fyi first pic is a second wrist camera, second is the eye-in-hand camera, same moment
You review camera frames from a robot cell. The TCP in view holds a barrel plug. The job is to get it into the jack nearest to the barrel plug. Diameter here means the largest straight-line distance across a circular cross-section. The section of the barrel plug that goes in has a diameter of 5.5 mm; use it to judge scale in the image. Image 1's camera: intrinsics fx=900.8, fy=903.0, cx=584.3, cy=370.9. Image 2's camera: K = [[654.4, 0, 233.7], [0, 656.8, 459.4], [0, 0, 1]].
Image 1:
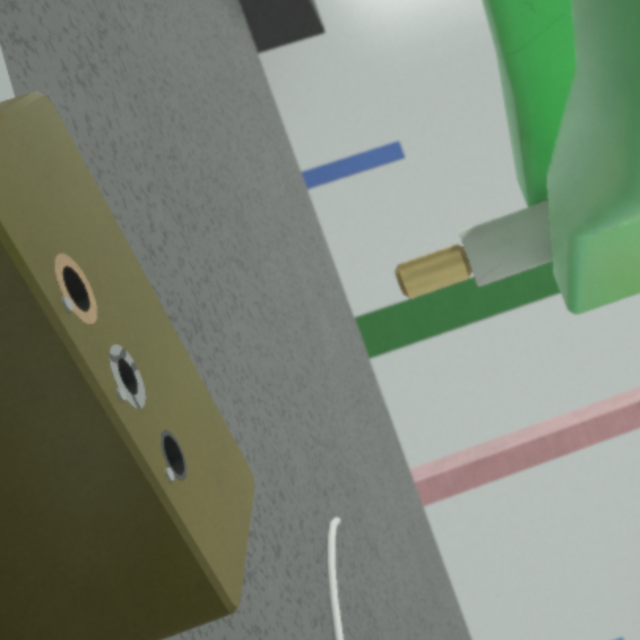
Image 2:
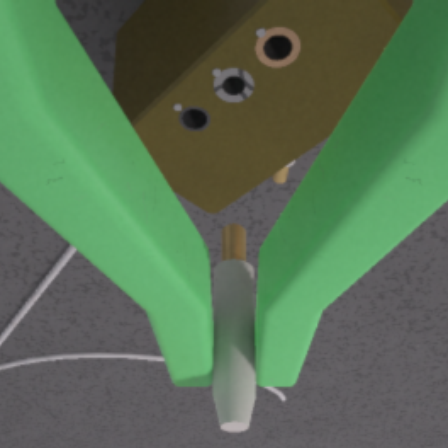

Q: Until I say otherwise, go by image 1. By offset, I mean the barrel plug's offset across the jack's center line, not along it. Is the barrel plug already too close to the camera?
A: Yes
